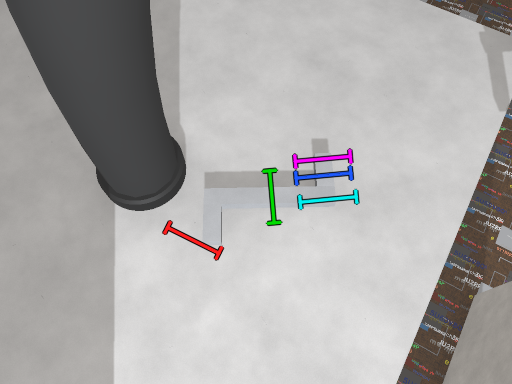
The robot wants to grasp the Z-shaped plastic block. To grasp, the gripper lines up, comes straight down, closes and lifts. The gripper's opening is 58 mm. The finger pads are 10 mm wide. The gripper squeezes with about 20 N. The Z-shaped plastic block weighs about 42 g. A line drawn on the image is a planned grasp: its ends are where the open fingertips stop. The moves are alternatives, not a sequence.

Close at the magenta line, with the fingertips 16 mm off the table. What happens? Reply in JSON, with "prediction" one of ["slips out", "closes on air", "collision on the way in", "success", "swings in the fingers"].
{"prediction": "closes on air"}

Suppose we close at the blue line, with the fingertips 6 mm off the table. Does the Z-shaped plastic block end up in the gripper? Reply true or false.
true

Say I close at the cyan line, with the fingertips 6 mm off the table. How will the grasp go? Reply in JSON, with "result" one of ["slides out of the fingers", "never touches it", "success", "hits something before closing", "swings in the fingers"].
{"result": "hits something before closing"}

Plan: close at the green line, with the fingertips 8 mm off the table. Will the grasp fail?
No
